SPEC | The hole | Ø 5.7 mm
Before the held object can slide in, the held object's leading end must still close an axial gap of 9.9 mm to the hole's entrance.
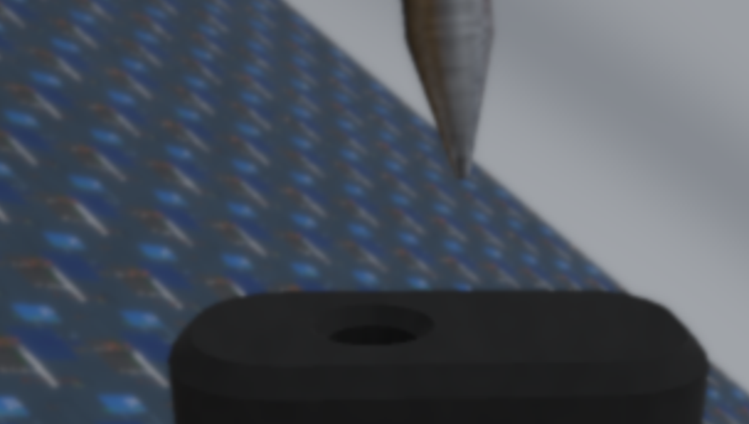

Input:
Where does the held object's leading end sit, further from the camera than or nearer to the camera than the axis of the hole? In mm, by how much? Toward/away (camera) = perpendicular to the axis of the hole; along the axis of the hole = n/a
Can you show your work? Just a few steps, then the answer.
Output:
Tip at x=462, y=179, hole at x=371, y=324
Gap along the axis ≈ 9.9 mm
Pushed straight in, it lands at x=460, y=347
Its miss has a component of 22.5 px nearer to the camera
Scale that way ≈ 5.48 px/mm
Offset = 22.5 / 5.48 = 4.1 mm
Answer: nearer, 4.1 mm
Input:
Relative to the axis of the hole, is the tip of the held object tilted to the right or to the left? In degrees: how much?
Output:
right, 6°
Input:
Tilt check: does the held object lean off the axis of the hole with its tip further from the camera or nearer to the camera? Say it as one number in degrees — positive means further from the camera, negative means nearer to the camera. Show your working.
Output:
If it were straight, the held object would be seen about 77° from end-on
It's seen about 87° from end-on
Its back end leans 87 - 77 = 10° further from the camera, so its tip points nearer to the camera
Answer: -10
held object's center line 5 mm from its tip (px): x=454, y=84
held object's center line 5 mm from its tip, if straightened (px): x=464, y=85
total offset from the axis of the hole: 6.8 mm
